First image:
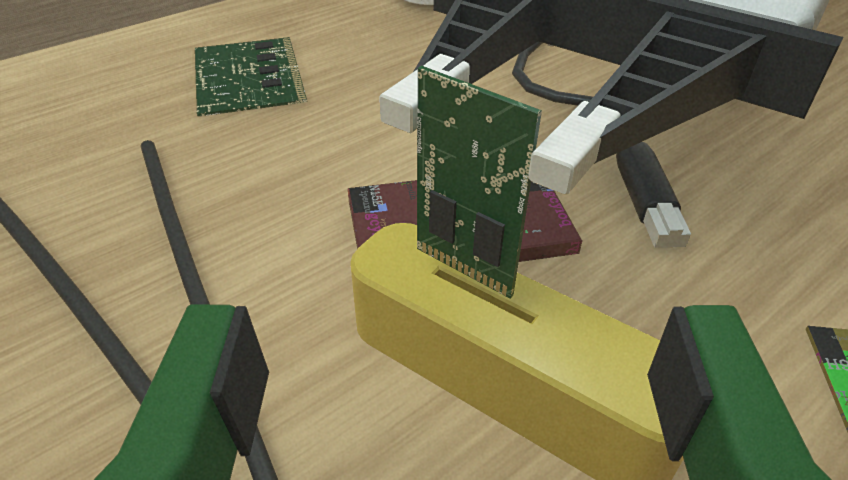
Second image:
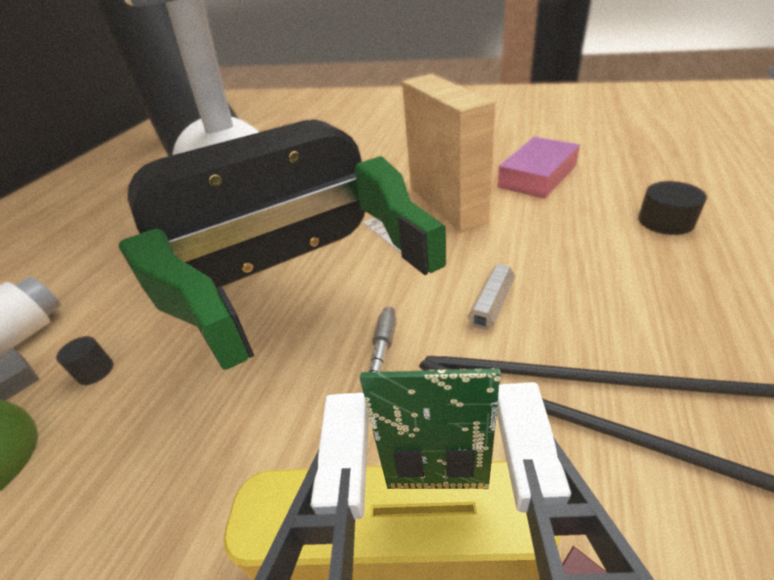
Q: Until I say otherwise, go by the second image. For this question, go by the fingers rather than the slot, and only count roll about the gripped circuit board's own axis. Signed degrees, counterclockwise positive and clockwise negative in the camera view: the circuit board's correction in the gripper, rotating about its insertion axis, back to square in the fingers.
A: 3°
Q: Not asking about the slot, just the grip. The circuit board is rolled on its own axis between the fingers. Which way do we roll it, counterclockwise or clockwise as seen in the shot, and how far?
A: Counterclockwise, 3°
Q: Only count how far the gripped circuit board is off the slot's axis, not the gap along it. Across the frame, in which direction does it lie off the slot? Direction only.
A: right
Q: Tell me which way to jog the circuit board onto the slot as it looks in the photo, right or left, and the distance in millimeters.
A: Left, 5.2 millimeters
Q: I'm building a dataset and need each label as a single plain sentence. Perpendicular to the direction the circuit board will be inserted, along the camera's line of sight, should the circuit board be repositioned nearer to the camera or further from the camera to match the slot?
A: It should be repositioned nearer to the camera.
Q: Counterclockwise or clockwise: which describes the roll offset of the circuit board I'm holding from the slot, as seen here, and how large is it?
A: Clockwise, 2°.
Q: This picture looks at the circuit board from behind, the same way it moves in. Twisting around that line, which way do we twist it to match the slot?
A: Counterclockwise.
